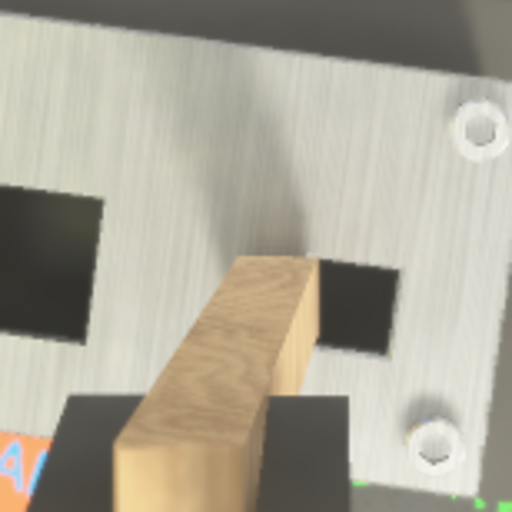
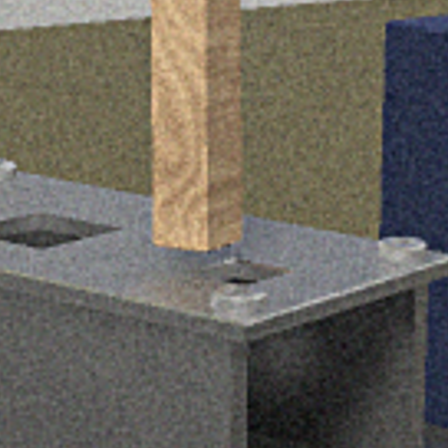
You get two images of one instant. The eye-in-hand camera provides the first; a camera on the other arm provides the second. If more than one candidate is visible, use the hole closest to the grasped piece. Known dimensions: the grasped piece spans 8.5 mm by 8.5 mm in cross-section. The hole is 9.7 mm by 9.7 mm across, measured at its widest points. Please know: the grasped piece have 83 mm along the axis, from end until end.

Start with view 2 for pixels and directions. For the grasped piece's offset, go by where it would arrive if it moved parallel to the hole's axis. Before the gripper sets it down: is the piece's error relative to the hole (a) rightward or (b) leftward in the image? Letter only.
b

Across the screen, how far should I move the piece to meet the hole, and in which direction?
5.6 mm to the right

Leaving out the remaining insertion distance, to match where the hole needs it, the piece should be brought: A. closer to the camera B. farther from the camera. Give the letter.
A

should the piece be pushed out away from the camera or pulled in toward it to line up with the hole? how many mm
pulled in toward the camera, 5.6 mm

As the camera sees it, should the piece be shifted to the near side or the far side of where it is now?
the near side
